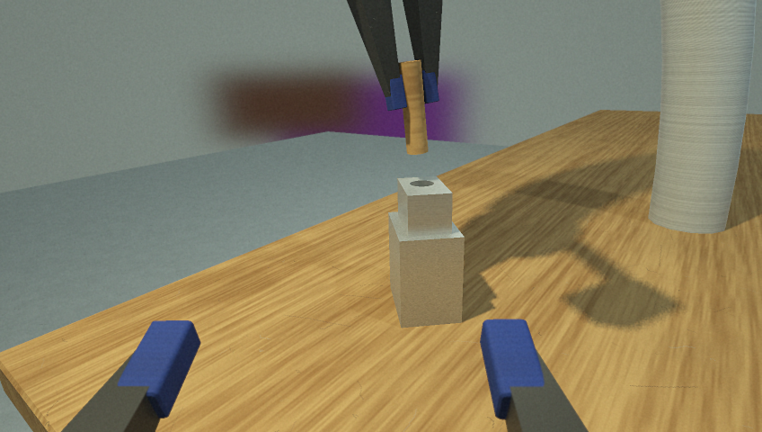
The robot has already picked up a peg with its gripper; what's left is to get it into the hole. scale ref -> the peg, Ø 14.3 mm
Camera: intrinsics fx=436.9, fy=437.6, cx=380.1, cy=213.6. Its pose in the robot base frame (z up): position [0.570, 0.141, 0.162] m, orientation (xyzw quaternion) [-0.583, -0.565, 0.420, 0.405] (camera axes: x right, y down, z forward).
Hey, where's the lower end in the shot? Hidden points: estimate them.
(417, 151)
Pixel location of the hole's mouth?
(421, 183)
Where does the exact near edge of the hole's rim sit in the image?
(421, 186)
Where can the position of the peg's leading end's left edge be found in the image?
(406, 152)
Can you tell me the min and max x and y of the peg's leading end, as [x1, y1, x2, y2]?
[406, 149, 428, 154]
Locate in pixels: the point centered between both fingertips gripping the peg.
(413, 105)
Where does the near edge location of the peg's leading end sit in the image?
(417, 154)
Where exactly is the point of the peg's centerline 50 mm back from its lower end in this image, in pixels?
(410, 74)
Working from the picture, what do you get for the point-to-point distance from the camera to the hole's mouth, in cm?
29.4 cm
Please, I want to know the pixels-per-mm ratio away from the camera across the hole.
0.4
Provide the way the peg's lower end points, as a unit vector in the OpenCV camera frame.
[0.12, 0.93, 0.36]
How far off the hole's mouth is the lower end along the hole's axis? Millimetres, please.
19.8 mm
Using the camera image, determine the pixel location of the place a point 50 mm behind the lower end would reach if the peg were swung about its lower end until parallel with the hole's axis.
(417, 73)
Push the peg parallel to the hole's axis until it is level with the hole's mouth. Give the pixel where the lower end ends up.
(417, 180)
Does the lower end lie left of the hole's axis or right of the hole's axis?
Left
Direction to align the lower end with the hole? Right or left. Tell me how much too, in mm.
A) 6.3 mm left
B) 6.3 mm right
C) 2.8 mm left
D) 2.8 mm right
D
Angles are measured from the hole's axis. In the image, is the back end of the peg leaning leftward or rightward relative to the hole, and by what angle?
Leftward, 5°
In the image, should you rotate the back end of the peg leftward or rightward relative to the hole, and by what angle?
Rightward, 5°
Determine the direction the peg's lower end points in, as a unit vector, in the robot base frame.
[-0.04, 0.09, -1.00]
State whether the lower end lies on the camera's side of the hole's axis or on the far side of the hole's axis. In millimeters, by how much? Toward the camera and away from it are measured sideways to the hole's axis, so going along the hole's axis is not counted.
Unclear from this view: probably between 2.0 mm to the far side and 13.0 mm to the far side. I'd look again from closer, or from another side.
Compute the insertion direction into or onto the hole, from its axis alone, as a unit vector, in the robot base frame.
[0.00, 0.00, -1.00]
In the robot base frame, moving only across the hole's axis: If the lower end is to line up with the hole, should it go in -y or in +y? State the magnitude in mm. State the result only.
+y, 2.1 mm
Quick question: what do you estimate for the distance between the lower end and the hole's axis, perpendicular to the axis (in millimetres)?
7.9 mm
